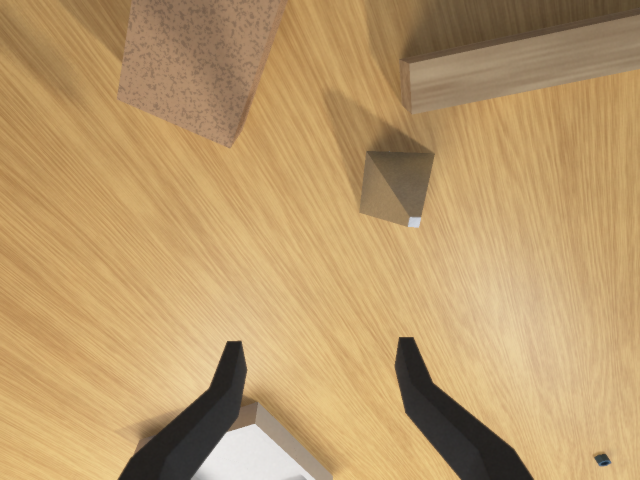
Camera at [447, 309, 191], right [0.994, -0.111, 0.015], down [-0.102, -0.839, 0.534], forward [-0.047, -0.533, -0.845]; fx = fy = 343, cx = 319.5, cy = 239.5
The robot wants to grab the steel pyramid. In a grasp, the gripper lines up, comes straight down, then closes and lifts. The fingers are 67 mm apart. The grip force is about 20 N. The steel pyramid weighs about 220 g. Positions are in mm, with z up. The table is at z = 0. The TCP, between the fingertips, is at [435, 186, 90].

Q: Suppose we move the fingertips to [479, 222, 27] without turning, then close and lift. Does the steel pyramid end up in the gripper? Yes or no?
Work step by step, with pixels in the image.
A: Open fingertips: [329, 206] and [454, 204]
Their height above the table: 27 mm
Way in: clear.
The fingers overlap it by 20 mm from their tips.
Width at the pads: 19 mm
Once gripped, the pads press on it about 20° from head-on.
Weight: about 220 g
Center of mass: [400, 193], 0 mm horizontally from the middle of where it's gripped
The pads can hold that.
Answer: Yes

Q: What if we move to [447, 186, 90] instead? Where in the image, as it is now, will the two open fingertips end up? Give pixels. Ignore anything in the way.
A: [271, 353] and [423, 350]

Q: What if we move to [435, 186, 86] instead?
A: [246, 349] and [394, 345]
